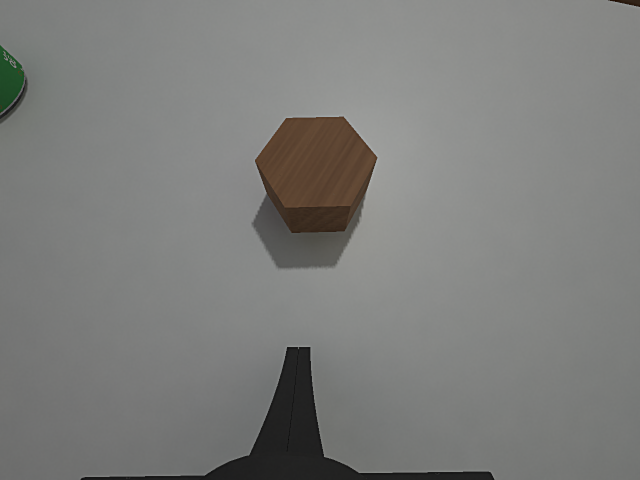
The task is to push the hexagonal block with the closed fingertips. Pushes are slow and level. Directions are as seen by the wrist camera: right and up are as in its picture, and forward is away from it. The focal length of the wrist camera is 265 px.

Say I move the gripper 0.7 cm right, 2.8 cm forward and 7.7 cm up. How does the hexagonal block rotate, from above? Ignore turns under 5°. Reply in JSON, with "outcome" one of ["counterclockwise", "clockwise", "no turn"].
{"outcome": "no turn"}
